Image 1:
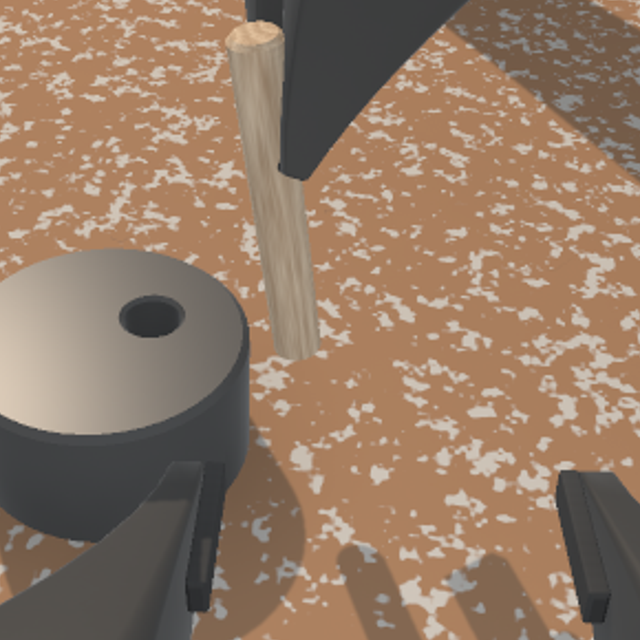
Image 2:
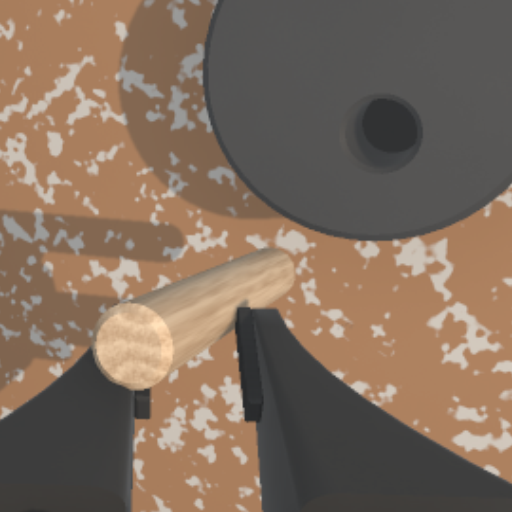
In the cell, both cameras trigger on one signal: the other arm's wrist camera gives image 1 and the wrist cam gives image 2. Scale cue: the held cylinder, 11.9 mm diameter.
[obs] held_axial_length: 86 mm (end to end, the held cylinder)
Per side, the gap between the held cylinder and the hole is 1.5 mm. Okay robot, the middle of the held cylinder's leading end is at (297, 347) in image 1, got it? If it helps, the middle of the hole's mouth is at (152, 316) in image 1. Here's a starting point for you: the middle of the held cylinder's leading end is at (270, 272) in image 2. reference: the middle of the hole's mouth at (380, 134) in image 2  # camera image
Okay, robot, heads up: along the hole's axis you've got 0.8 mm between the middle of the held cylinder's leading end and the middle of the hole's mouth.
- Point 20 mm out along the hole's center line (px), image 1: (147, 254)
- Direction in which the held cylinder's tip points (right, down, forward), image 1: [0.09, 0.71, 0.70]
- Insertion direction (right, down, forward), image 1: [-0.04, 0.73, 0.68]
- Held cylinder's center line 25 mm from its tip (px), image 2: (243, 286)
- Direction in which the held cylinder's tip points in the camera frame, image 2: [0.38, -0.07, 0.92]
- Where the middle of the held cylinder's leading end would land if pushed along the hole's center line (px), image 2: (271, 271)
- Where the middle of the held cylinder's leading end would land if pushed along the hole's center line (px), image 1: (297, 349)
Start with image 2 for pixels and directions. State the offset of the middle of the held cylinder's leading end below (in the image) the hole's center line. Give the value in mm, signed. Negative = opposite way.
33.1
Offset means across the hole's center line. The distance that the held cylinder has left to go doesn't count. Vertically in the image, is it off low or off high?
Low
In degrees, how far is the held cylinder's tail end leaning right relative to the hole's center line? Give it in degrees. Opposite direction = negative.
0
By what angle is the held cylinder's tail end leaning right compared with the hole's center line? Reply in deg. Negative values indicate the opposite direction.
0
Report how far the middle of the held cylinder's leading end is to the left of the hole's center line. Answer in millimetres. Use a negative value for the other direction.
22.4
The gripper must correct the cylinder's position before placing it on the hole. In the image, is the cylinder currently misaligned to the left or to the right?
To the left
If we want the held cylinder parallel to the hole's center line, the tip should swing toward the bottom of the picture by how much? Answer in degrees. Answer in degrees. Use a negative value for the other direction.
-8
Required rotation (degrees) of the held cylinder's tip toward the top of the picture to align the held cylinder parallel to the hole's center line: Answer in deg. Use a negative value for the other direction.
8
